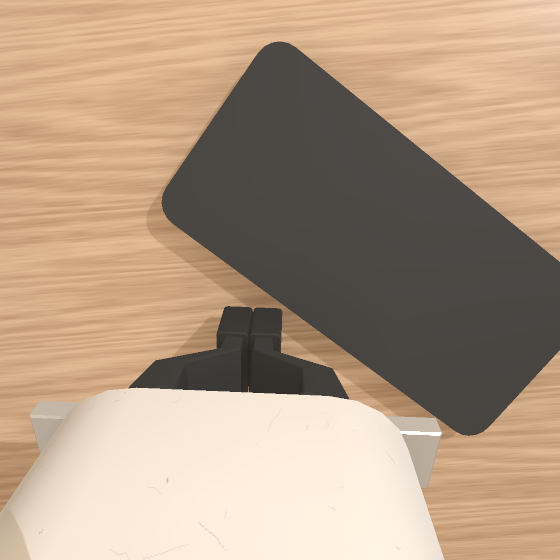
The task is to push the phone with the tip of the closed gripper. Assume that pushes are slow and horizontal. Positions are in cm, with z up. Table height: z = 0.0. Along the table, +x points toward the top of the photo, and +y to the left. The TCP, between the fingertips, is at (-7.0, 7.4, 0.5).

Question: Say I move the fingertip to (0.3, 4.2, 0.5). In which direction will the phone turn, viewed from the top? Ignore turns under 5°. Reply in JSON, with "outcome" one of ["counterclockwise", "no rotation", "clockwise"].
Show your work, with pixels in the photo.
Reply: The push goes from (252, 336) to (342, 130).
In the photo, it goes mostly up.
The center of mass is at (379, 253).
The push's line passes left of the center of mass.
Pushing up, left of the center of mass, turns it clockwise.
Answer: {"outcome": "clockwise"}
